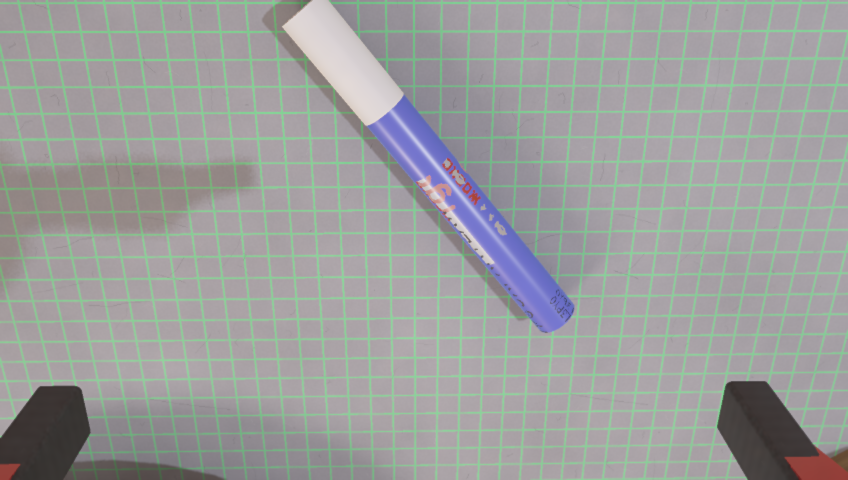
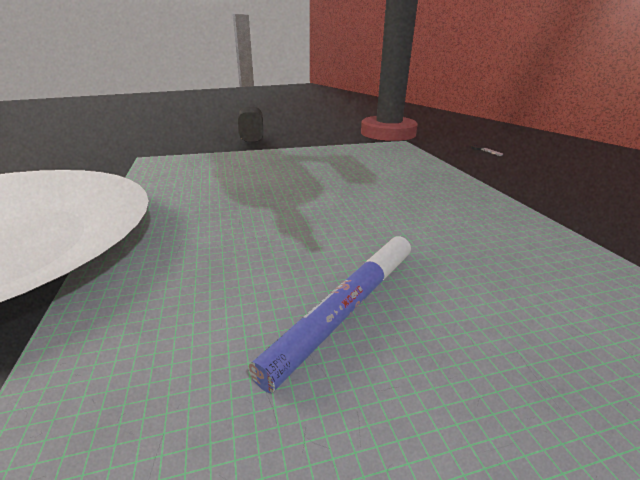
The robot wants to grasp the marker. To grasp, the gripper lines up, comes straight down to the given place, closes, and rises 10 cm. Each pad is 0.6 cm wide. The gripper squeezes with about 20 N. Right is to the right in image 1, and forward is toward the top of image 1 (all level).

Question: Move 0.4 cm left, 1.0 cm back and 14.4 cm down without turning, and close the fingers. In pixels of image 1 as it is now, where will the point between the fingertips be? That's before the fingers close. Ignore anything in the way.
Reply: [393, 166]

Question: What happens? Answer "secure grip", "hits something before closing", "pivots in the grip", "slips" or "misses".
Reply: slips

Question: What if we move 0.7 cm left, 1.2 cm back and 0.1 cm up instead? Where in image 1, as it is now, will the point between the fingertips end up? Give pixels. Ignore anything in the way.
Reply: [361, 469]

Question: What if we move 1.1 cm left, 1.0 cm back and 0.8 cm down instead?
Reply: [341, 430]

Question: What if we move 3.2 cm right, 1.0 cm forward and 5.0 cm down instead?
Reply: [559, 219]

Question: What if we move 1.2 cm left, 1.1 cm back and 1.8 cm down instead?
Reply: [338, 397]
